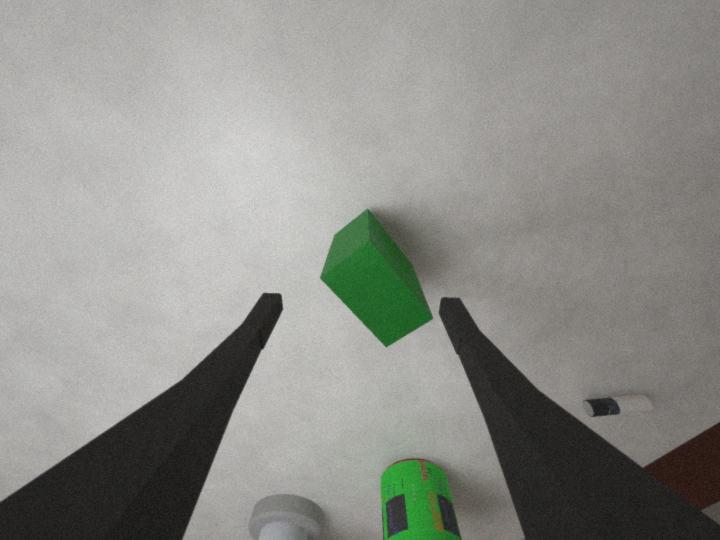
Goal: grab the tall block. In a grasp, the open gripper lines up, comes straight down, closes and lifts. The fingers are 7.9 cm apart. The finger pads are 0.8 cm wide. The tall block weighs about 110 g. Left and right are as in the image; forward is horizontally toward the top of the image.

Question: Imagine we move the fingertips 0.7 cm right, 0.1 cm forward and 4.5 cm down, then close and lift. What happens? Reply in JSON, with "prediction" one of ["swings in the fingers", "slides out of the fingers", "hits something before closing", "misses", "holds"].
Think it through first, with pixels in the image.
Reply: Open fingertips: (312, 264) and (433, 267)
Their height above the table: 2.6 cm
Way in: clear.
The fingers overlap it by 4.5 cm from their tips.
Width at the pads: 4.6 cm
Once gripped, the pads press on it about 15° from head-on.
Weight: about 110 g
Center of mass: (375, 269), 0.2 cm horizontally from the middle of where it's gripped
The pads can hold that.
Answer: {"prediction": "holds"}

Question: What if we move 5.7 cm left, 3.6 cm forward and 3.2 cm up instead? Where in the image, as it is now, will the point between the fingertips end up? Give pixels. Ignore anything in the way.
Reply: (197, 261)

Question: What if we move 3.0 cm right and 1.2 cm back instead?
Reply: (418, 324)

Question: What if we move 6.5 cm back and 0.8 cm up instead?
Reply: (360, 407)

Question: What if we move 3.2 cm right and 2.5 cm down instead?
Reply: (416, 281)

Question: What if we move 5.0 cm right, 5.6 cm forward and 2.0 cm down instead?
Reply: (463, 184)

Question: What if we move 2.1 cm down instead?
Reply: (361, 284)

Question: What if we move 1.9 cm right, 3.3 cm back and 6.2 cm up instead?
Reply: (411, 480)

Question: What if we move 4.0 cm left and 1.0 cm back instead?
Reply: (283, 319)
